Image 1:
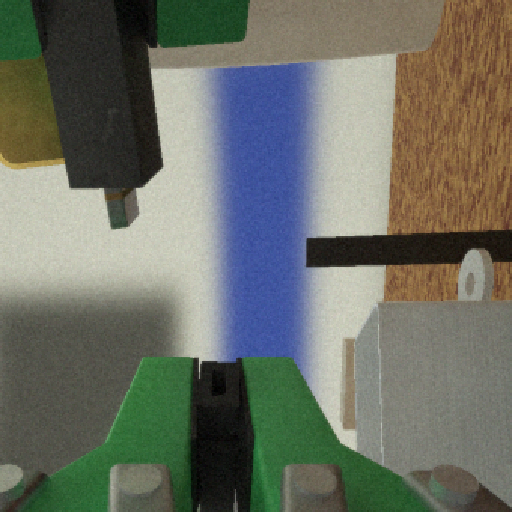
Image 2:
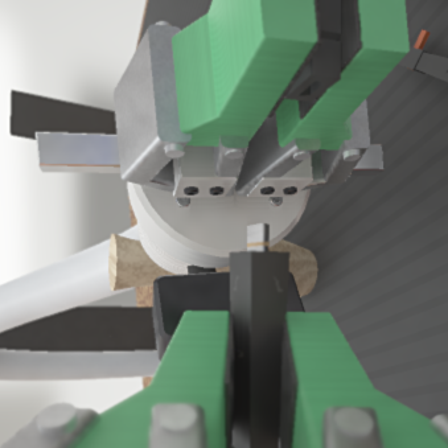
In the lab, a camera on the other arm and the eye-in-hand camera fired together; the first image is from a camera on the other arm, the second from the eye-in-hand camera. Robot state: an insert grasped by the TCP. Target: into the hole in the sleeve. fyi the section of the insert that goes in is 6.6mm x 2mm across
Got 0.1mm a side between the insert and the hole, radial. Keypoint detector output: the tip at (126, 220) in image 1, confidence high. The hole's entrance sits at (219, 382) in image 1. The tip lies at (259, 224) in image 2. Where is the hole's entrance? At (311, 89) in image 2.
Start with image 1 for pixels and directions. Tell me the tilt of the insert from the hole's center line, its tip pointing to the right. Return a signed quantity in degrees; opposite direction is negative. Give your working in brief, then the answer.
Tip at (126, 220)
10 mm back along its center line: (112, 132)
If it were straight, that would be at (116, 132)
The difference has a component of 4.7 px to the left
At about 8.94 px/mm, that's 4.7 / 8.94 = 0.5 mm
Its back end leans asin(0.5 / 10) = 3° that way, so its tip points to the right
Answer: 3

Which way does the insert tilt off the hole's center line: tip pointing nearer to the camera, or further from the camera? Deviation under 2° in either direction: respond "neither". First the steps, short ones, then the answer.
Tip at (126, 220)
10 mm back along its center line: (112, 132)
If it were straight, that would be at (116, 132)
The difference has a component of 0.2 px further from the camera
At about 1.78 px/mm, that's 0.2 / 1.78 = 0.1 mm
Its back end leans asin(0.1 / 10) = 1° that way, so its tip points nearer to the camera
Answer: neither

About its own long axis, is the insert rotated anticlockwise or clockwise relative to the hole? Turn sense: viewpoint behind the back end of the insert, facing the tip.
Clockwise

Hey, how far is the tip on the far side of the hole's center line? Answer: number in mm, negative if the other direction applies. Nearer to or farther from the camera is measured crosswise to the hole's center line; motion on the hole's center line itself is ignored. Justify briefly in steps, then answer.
Image 1: tip at (126, 220), hole at (219, 382)
Image 2: tip at (259, 224), hole at (311, 89)
Let g be the gap along the axis, d the offset away from image 1's camera, and s the offset to the right in image 1
s ≈ -11.9 mm
In image 1 it looks 20.1 mm out along the axis: 0.78 g + 0.63 d + 0.07 s = 20.1
In image 2 it looks 22.0 mm out along the axis: 0.93 g - 0.33 d + 0.14 s = 22.0
Solving: g = 25.9 mm, d = 1.2 mm
Answer: 1.2
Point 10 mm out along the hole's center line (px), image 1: (220, 329)
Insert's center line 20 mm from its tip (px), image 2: (257, 325)
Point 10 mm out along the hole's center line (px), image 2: (312, 142)
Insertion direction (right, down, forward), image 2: [-0.04, -0.99, -0.15]
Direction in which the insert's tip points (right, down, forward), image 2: [0.01, -0.99, -0.13]
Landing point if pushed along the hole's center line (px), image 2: (254, 82)
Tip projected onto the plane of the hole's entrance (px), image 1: (144, 380)
